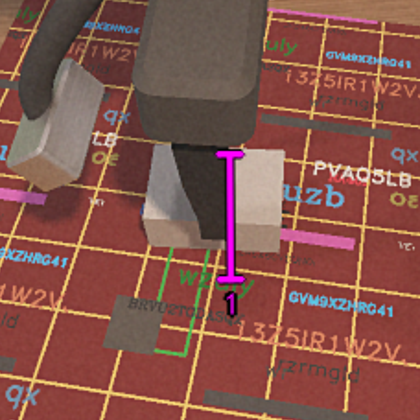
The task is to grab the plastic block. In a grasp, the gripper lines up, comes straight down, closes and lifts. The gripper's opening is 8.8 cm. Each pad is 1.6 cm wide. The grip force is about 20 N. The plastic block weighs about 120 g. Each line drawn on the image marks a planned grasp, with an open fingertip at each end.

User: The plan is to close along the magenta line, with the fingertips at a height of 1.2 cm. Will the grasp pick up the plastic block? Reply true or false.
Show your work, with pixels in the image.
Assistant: Open fingertips: (229, 154) and (230, 279)
Way in: clear.
The fingers overlap it by 2.0 cm from their tips.
Width at the pads: 5.3 cm
Once gripped, the pads press on it about 5° from head-on.
Weight: about 120 g
Center of mass: (216, 198), 0.8 cm horizontally from the middle of where it's gripped
The pads can hold that.
Answer: true
